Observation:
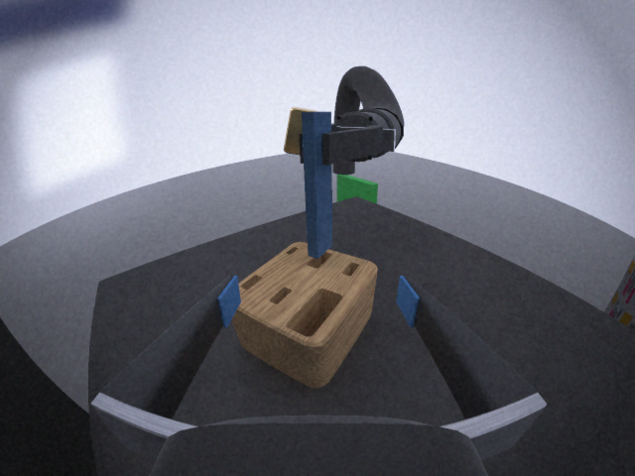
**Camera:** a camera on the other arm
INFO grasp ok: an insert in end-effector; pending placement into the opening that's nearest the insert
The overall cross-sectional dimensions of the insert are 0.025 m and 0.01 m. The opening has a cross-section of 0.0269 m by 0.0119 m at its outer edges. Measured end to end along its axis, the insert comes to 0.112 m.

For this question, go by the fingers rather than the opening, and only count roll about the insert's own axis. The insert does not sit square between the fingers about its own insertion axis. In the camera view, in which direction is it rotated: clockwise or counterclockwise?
Clockwise
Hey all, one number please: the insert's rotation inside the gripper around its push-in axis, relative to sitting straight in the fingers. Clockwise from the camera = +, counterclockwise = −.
7°
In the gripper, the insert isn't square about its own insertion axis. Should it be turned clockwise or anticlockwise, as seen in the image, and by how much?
anticlockwise, 7°
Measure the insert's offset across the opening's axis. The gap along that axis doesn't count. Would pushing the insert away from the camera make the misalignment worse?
No
